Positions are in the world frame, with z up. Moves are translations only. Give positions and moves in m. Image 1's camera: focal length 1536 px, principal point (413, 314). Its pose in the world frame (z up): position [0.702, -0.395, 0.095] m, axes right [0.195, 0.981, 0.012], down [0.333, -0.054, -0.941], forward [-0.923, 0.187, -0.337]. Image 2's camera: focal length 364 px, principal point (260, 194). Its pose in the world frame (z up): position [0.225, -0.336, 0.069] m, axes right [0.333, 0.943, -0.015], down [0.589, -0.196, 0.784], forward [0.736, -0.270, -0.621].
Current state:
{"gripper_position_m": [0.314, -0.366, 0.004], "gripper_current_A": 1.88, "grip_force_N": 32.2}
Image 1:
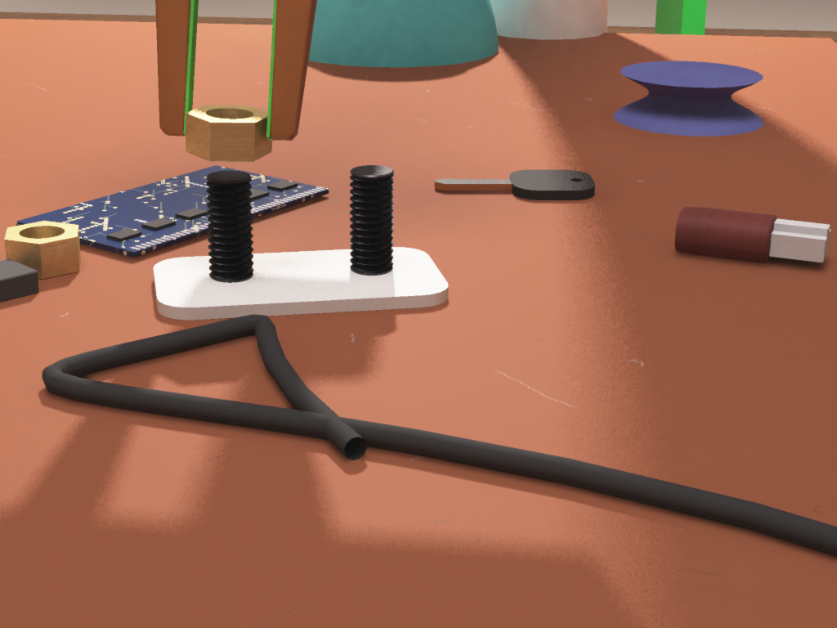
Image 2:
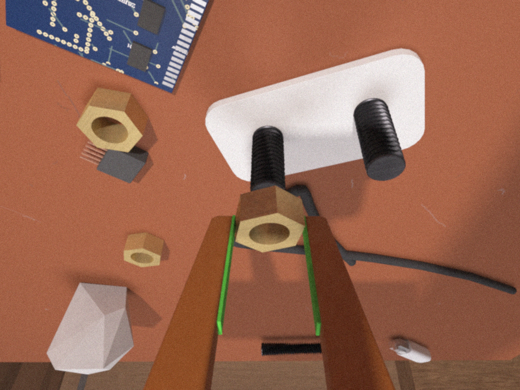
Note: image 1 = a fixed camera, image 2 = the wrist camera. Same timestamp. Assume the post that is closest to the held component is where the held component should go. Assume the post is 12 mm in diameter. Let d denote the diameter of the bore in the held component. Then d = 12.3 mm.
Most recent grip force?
32.2 N

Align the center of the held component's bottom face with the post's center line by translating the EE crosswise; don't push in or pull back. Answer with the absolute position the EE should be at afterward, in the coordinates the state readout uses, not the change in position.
[0.315, -0.366, 0.004]
